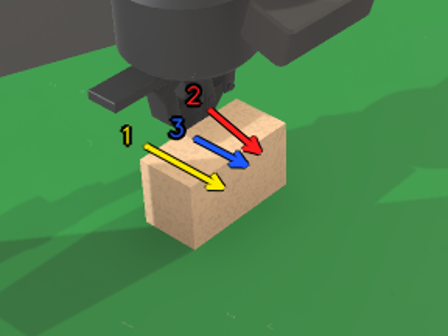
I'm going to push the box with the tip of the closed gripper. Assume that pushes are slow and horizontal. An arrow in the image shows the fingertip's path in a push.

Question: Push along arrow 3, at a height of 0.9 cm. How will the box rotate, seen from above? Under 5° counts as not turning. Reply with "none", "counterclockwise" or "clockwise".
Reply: clockwise
